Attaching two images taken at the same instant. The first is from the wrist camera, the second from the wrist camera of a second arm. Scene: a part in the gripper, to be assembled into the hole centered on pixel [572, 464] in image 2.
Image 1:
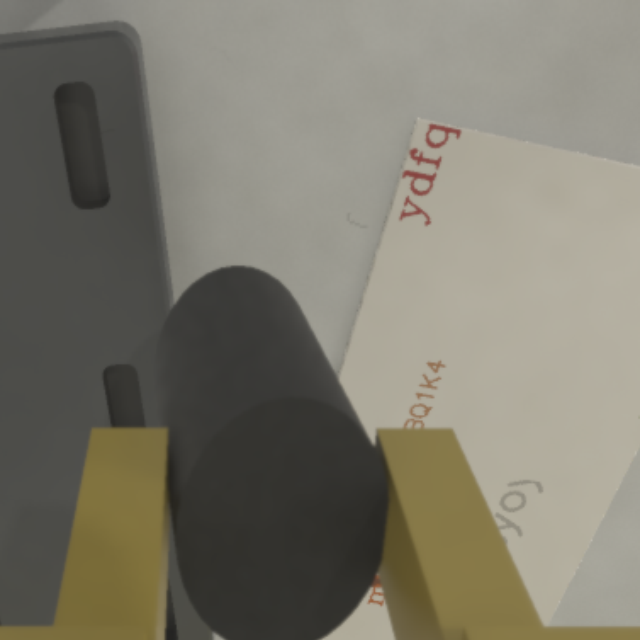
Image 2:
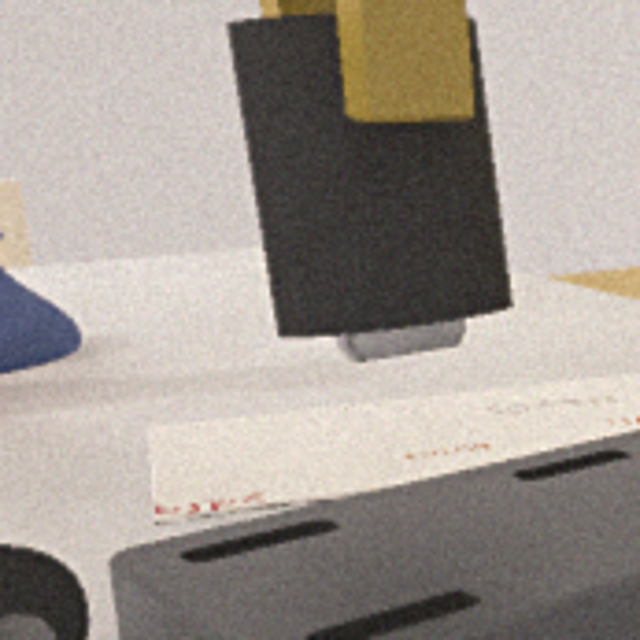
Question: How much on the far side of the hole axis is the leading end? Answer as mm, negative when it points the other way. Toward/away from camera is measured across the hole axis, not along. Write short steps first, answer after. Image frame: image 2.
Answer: Image 2: leading end at (405, 353), hole at (572, 464)
Image 1: leading end at (230, 363), hole at (126, 412)
Let g be the gap along the axis, d the offset away from image 2's camera, and s the offset to the right in image 2
s ≈ -31.3 mm
In image 2 it looks 25.2 mm out along the axis: 0.96 g + 0.28 d + 0.02 s = 25.2
In image 1 it looks 20.3 mm across the axis (right is positive): 0.97 d - 0.24 s = 20.3
Solving: g = 23.1 mm, d = 13.2 mm
Answer: 13.2
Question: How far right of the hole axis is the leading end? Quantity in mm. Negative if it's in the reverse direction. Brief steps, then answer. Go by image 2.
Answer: Leading end at (405, 353), hole at (572, 464)
Gap along the axis ≈ 22.8 mm
Pushed straight in, it lands at (414, 459)
Its miss has a component of 157.3 px left
Scale that way ≈ 5.03 px/mm
Offset = 157.3 / 5.03 = 31.3 mm
Answer: -31.3
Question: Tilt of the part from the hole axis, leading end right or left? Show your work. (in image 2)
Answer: Leading end at (405, 353)
30 mm back along its center line: (383, 206)
If it were straight, that would be at (392, 206)
The difference has a component of 9.6 px left
At about 5.33 px/mm, that's 9.6 / 5.33 = 1.8 mm
Its back end leans asin(1.8 / 30) = 3° that way, so its leading end points right
Answer: Right
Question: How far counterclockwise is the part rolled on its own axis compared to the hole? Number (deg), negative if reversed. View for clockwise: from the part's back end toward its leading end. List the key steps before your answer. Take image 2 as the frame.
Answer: Across its leading end, its midline runs from (350, 361) to (457, 344)
Matched to the hole, that would run from (352, 362) to (455, 344)
So it's rolled about 6° clockwise
Answer: -6
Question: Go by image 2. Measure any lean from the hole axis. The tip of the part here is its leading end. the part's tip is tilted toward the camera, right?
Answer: yes
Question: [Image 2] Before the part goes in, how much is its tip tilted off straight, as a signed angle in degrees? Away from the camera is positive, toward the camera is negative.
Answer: -5°
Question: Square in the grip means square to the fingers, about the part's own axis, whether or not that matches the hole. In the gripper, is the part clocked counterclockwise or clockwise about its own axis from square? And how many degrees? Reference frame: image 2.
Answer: 0°
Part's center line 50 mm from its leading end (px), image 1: (266, 483)
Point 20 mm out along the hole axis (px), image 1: (120, 453)
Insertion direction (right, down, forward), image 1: [0.00, -0.53, 0.85]
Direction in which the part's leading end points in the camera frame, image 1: [-0.10, -0.51, 0.85]
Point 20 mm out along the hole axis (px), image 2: (567, 370)
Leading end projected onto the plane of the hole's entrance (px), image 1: (227, 321)
